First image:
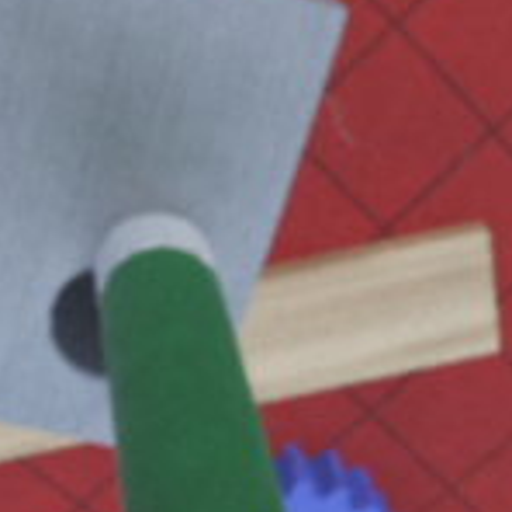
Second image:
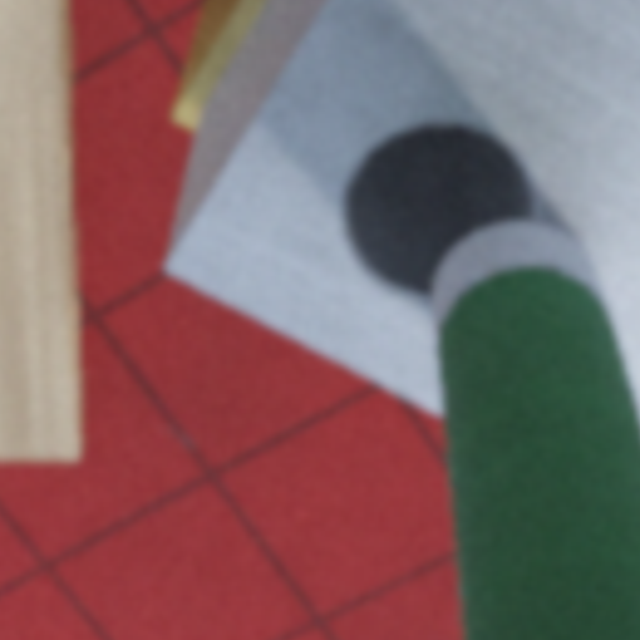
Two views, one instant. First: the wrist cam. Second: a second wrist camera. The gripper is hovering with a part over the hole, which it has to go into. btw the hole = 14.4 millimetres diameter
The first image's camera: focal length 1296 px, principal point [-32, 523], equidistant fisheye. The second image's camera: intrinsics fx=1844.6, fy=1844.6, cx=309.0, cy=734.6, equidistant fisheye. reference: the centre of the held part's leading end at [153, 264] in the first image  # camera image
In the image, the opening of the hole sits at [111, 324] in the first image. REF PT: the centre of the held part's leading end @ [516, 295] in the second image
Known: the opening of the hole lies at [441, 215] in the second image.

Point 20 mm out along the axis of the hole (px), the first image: [122, 413]
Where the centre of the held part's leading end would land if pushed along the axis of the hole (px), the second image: [516, 295]
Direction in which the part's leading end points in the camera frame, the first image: [0.04, -0.59, 0.81]
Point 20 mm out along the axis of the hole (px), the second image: [455, 321]
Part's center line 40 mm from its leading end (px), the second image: [568, 565]

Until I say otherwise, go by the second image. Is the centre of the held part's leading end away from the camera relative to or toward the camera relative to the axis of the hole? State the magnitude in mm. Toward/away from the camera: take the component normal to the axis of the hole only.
Away, 7.7 mm

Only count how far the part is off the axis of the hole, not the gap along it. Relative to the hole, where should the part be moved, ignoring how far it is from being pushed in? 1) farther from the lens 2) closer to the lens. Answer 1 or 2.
2
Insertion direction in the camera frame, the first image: [0.04, -0.59, 0.81]

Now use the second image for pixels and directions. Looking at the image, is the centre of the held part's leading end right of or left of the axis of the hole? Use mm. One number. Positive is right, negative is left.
4.7

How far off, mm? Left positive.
-4.7 mm
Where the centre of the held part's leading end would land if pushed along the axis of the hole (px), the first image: [153, 264]
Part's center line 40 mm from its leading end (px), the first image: [191, 456]
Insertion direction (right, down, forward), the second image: [0.02, -0.61, 0.80]
